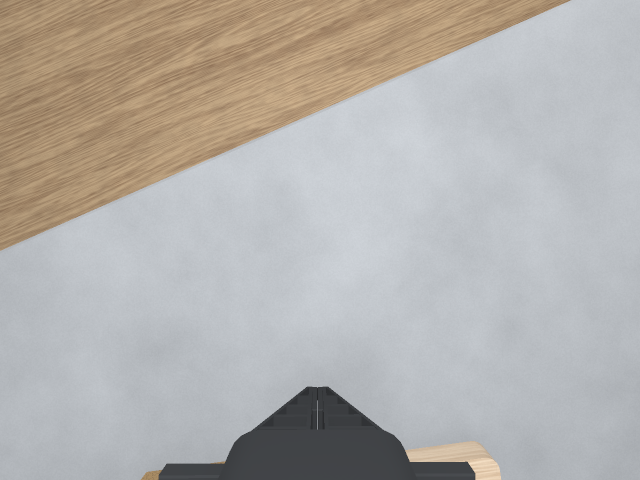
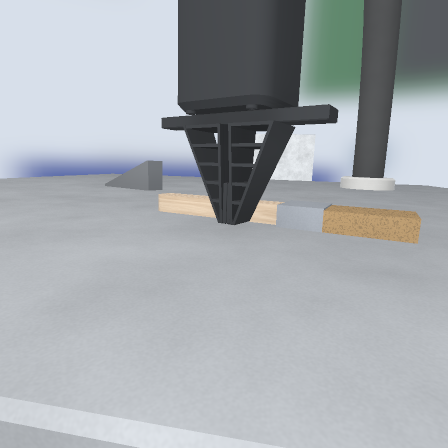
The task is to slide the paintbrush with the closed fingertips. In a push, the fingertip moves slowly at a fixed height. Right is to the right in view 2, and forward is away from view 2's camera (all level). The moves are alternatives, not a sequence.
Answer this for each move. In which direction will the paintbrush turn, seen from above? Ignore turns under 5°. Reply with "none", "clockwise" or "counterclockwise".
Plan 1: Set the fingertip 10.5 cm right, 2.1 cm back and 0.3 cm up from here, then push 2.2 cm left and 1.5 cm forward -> none
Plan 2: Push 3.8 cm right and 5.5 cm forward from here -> clockwise
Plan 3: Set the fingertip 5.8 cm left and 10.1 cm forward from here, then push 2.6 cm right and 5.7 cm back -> counterclockwise
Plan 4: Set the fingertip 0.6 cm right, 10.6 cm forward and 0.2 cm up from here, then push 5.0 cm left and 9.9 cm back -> counterclockwise
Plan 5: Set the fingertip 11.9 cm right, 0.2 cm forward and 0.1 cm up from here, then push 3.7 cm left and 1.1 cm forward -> none
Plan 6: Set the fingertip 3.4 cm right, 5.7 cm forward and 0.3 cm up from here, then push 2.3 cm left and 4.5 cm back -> counterclockwise
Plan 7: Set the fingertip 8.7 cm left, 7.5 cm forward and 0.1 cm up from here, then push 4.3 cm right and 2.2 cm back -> none
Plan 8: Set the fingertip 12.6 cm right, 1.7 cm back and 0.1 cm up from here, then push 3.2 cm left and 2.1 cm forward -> none
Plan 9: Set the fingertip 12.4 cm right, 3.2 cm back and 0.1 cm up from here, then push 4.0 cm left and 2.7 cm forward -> none
